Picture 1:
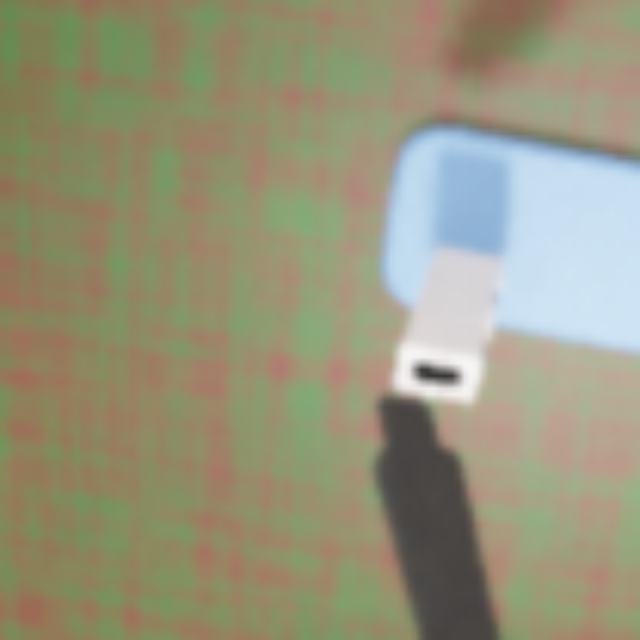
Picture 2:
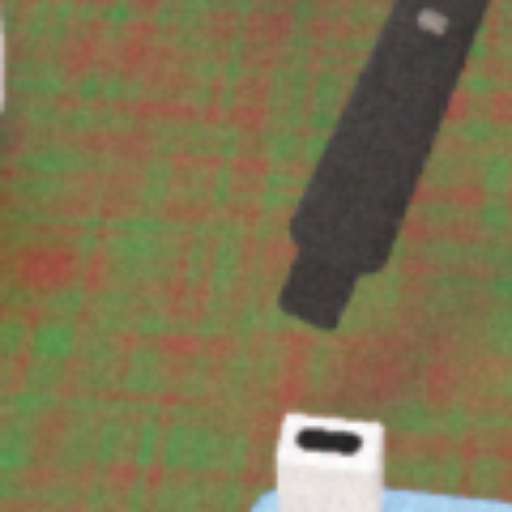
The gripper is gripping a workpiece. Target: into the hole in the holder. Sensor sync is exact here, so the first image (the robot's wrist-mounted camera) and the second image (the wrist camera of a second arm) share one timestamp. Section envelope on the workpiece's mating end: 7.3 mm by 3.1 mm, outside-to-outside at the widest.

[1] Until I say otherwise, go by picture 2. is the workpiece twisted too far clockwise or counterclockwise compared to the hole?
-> clockwise
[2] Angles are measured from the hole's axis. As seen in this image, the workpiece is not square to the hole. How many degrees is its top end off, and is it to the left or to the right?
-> 16 degrees, to the right
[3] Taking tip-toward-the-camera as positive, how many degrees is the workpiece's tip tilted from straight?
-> -7 degrees
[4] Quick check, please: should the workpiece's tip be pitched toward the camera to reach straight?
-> Yes
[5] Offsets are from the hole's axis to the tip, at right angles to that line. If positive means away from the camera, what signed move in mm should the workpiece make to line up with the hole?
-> -4.2 mm
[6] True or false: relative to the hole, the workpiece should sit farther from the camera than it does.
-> False
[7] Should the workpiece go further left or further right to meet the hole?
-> right
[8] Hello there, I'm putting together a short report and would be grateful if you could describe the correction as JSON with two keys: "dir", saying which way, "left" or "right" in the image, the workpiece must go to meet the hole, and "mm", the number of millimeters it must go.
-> {"dir": "right", "mm": 1.8}
